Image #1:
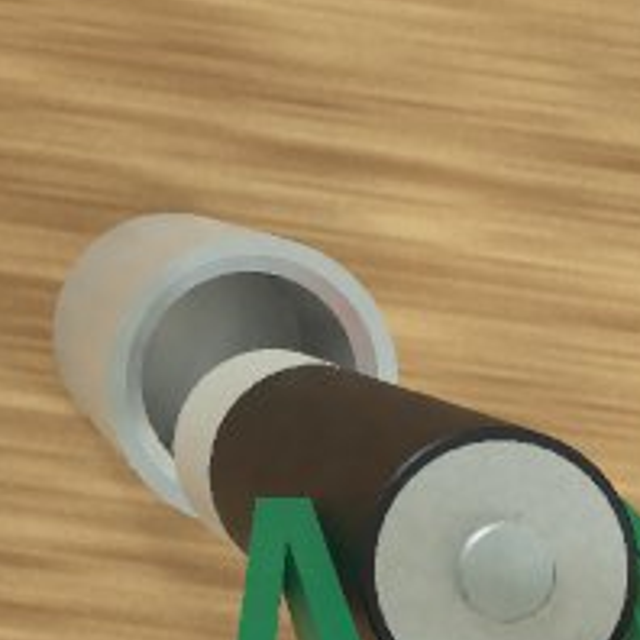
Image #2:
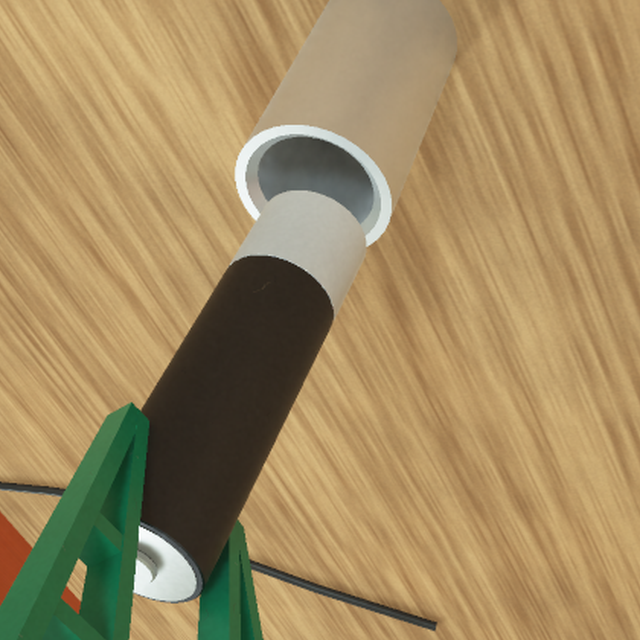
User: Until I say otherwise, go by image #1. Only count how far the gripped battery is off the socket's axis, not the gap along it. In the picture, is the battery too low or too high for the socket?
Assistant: It's too low in the picture.
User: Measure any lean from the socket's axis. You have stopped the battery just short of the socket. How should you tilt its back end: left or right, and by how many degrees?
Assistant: Left, 2°
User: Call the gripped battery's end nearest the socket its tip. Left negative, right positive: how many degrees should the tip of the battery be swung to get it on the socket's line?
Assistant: 2°
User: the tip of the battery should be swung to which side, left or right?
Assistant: right
